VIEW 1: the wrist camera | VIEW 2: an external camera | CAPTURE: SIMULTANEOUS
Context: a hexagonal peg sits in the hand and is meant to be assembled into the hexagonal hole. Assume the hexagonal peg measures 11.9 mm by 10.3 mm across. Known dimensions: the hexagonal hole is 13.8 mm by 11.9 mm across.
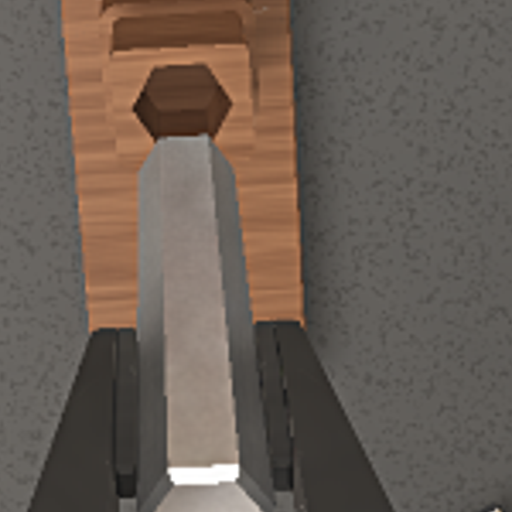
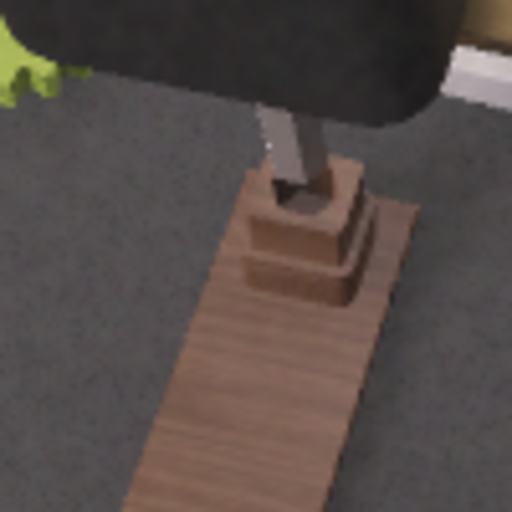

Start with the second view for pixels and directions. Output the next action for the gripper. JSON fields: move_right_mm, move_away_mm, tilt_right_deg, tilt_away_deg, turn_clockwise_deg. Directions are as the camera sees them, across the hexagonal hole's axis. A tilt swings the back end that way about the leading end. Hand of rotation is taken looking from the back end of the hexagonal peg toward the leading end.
{"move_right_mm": 0.8, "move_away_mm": 1.8, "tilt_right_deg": 4, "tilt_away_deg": 9, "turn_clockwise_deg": 0}
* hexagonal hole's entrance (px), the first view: (182, 106)
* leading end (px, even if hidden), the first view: (185, 166)
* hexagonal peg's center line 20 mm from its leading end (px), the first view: (193, 294)
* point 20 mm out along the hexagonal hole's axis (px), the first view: (188, 186)
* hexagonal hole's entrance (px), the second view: (305, 188)
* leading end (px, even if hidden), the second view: (299, 158)
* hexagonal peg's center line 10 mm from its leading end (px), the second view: (293, 134)
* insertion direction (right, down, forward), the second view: [0.00, 0.64, 0.77]
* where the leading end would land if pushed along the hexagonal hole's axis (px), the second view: (301, 196)
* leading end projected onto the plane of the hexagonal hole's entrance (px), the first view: (182, 119)
